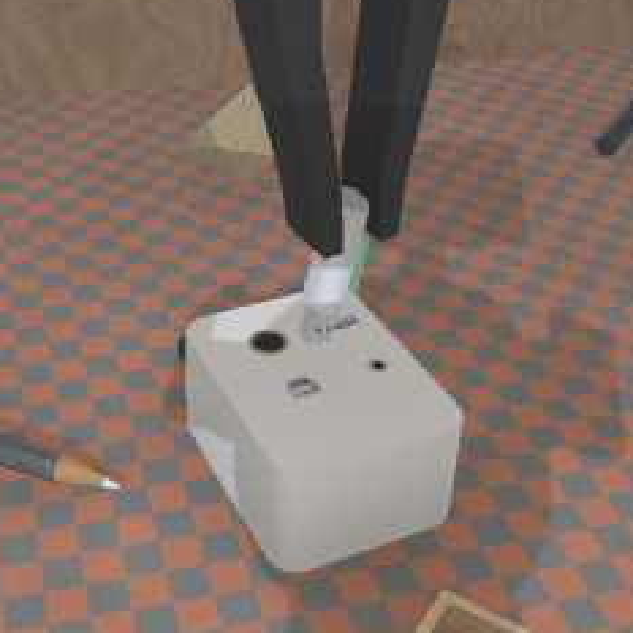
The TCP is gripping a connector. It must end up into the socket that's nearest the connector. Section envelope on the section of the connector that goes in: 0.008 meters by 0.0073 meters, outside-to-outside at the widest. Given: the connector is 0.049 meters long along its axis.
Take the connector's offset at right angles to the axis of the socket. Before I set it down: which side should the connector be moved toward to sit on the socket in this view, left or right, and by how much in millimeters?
Left, 2.3 millimeters
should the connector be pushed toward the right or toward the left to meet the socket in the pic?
toward the left
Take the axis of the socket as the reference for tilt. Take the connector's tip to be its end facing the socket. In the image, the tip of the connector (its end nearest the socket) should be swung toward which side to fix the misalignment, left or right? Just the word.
right
